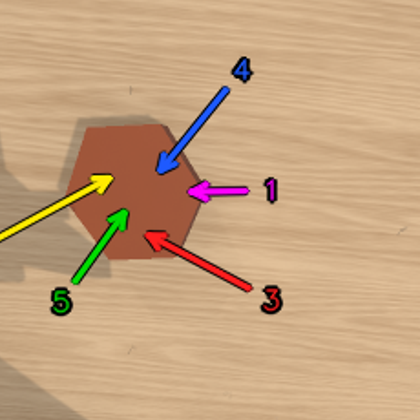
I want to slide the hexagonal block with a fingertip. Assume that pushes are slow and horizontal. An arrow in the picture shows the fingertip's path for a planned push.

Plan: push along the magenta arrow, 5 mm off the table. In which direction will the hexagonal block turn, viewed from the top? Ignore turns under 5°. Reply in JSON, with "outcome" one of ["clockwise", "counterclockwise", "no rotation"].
{"outcome": "no rotation"}
